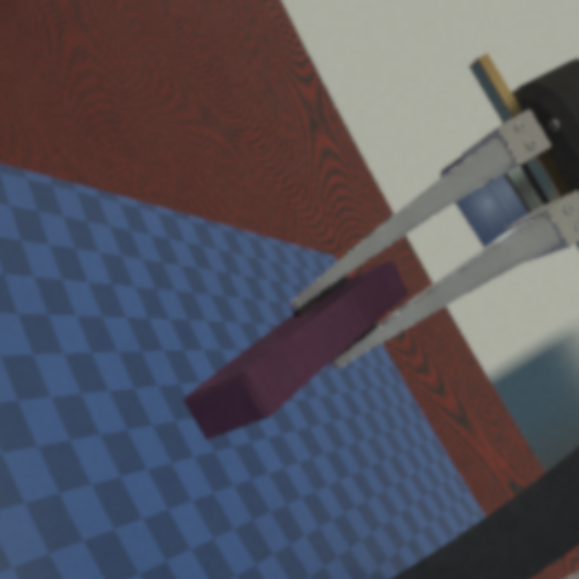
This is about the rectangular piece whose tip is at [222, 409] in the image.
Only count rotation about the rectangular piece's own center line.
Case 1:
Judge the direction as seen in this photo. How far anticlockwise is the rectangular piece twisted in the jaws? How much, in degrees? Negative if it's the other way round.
-9
